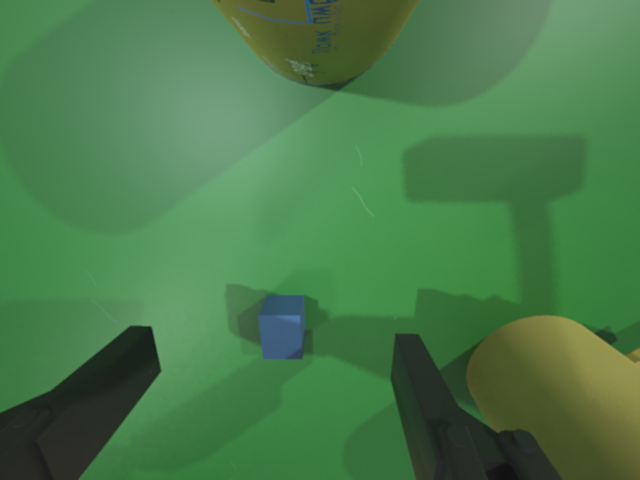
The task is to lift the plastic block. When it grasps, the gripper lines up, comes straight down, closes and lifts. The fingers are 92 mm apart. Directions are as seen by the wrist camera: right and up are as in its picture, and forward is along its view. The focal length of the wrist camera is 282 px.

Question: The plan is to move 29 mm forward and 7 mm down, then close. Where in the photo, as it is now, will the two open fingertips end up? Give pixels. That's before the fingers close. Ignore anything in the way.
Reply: (191, 340) and (378, 346)

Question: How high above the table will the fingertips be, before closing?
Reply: 25 mm

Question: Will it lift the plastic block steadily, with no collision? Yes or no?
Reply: No
